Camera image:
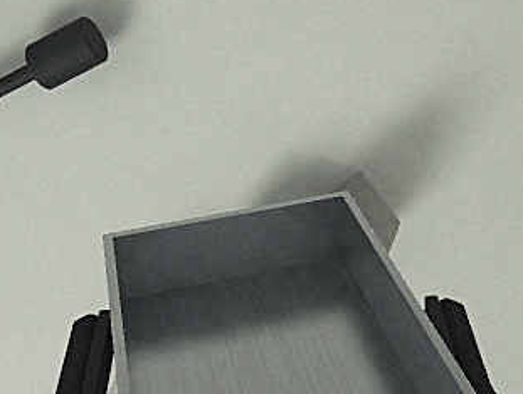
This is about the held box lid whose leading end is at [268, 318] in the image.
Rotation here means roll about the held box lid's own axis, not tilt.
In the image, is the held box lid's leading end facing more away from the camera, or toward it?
Toward
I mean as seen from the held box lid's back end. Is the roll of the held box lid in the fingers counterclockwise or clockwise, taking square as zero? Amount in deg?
13° clockwise
